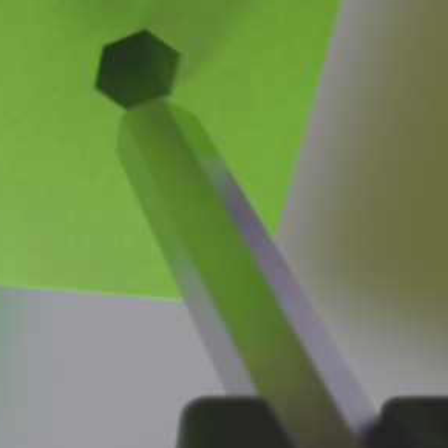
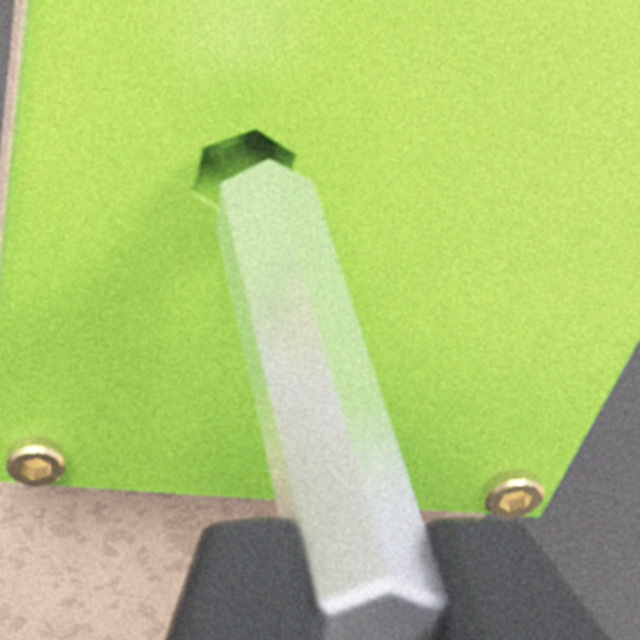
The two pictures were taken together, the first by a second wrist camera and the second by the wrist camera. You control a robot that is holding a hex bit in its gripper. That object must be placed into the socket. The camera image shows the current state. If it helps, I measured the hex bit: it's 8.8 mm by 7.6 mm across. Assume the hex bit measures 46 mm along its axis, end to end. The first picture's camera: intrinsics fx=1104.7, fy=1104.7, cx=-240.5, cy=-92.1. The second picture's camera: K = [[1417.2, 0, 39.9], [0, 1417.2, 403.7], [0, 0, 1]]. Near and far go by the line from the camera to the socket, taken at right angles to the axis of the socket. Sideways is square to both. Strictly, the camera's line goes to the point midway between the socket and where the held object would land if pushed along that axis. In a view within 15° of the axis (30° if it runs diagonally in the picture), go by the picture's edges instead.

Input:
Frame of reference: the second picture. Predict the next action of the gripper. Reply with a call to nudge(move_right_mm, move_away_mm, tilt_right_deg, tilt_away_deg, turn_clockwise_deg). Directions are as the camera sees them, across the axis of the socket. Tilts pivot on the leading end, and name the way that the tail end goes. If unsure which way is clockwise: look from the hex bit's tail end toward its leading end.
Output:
nudge(-1.2, 2.9, -3, 4, 6)
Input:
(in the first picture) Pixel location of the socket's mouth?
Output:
(137, 70)
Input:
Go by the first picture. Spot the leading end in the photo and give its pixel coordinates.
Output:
(154, 131)
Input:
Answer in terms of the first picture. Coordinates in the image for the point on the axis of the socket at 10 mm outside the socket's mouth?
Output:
(170, 114)
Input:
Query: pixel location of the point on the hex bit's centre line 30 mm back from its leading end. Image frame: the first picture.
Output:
(270, 350)
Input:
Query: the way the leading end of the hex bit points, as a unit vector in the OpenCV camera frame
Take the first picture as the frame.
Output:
[0.04, -0.37, 0.93]
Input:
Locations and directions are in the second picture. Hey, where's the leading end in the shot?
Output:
(262, 201)
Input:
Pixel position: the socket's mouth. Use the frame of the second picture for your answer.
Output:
(244, 175)
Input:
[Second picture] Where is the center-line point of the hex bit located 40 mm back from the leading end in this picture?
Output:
(360, 562)
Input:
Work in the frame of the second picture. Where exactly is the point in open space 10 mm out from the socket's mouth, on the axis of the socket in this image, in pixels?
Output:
(256, 248)
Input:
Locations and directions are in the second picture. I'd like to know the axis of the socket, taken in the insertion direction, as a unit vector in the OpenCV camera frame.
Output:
[0.00, -0.72, 0.69]
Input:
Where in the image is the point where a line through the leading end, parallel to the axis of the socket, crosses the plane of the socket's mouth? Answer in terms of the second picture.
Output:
(253, 146)
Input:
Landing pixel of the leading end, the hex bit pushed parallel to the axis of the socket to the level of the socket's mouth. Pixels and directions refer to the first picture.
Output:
(130, 96)
